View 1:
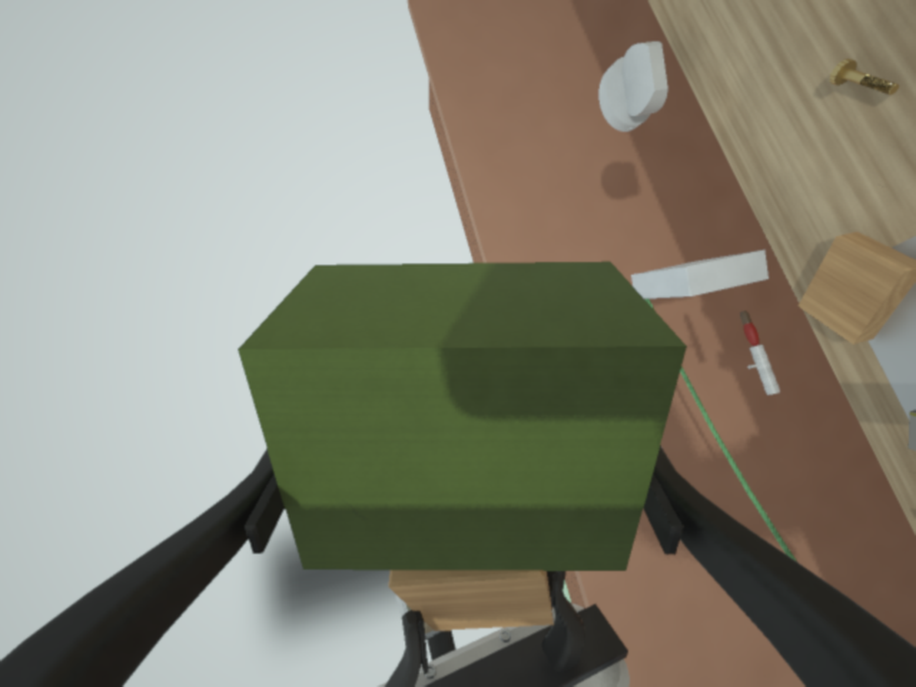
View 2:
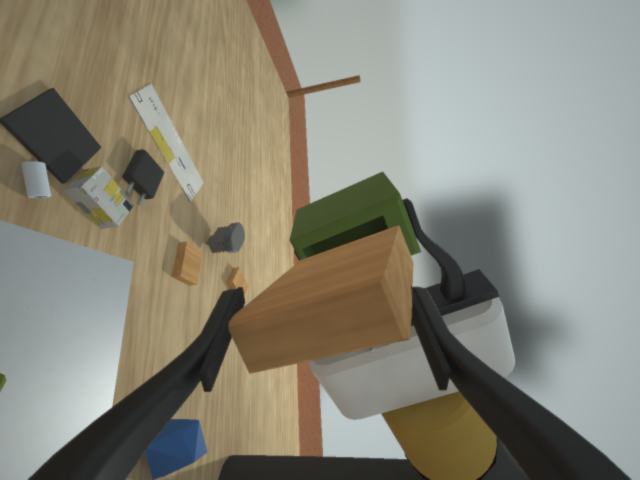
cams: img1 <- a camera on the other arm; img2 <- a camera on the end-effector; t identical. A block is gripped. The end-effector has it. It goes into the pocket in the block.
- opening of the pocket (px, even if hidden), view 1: x=478, y=493
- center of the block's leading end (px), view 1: x=463, y=551
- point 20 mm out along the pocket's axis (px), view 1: x=477, y=555
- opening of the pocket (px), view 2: x=347, y=245
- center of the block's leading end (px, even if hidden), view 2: x=354, y=260
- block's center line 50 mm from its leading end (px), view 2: x=308, y=330
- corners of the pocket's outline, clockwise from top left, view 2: x=301, y=248, x=383, y=215, x=394, y=242, x=315, y=273
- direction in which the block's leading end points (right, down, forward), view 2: [0.30, -0.23, 0.93]
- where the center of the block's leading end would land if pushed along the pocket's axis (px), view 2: x=348, y=228
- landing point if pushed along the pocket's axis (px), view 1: x=461, y=466
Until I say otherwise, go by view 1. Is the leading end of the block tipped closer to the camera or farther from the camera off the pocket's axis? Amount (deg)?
closer, 17°
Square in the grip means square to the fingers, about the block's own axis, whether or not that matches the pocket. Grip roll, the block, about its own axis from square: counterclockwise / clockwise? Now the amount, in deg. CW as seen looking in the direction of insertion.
counterclockwise, 23°
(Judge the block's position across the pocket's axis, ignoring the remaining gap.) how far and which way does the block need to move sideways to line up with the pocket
3.6 mm right
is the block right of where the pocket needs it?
no
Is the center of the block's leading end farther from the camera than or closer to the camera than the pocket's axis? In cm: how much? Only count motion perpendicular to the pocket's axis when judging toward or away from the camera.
farther, 0.78 cm
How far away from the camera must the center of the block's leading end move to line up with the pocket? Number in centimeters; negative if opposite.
-0.78
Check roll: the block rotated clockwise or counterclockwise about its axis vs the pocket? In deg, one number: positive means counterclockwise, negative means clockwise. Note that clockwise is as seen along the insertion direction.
+1
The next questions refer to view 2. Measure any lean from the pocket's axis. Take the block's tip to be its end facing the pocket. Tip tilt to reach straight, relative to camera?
14° toward the camera.
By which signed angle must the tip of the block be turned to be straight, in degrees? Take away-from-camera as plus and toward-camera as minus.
-14°
